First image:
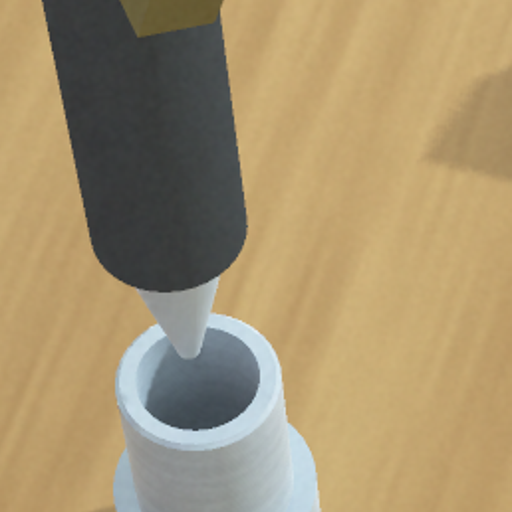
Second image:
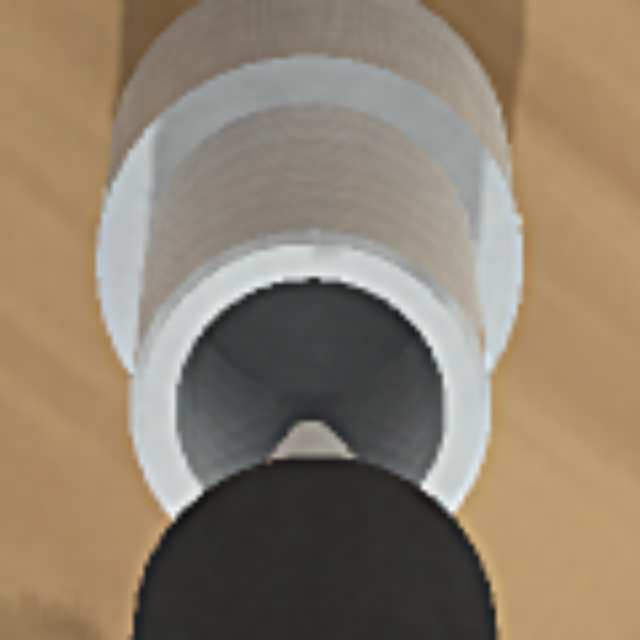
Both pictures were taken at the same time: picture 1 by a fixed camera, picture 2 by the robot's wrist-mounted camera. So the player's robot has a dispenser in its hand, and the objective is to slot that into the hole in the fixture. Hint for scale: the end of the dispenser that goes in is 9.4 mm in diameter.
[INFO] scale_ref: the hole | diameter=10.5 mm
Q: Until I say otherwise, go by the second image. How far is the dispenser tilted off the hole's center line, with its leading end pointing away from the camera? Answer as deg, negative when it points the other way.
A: 0

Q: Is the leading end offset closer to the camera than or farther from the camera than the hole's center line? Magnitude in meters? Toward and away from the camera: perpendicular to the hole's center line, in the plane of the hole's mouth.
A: 0.000 m
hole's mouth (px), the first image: [197, 378]
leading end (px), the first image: [189, 349]
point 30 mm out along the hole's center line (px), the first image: [162, 160]
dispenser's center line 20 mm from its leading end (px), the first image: [164, 204]
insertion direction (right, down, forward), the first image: [-0.01, 0.50, 0.87]
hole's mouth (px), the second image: [310, 410]
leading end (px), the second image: [311, 444]
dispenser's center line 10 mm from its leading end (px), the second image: [313, 550]
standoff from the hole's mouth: 0.004 m
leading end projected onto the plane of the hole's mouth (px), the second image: [310, 401]
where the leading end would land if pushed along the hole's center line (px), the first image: [193, 379]
